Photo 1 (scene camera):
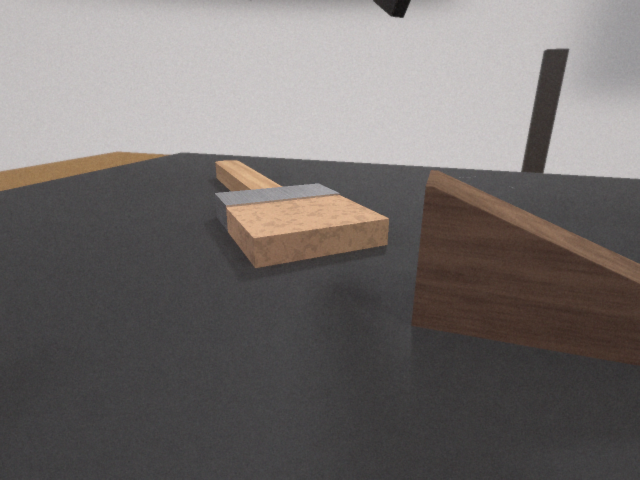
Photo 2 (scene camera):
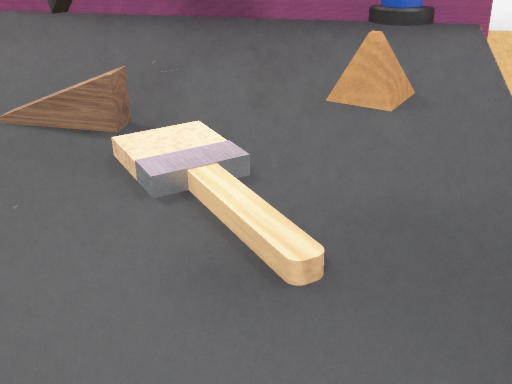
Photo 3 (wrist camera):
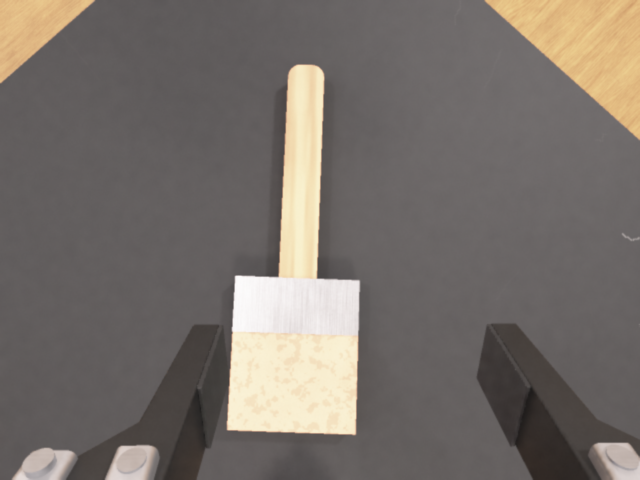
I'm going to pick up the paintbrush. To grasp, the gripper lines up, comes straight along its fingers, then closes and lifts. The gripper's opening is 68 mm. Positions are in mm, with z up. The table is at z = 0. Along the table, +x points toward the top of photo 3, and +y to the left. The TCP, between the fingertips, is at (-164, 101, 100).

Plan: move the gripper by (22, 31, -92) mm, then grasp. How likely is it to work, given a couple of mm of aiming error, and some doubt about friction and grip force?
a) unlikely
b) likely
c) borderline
a
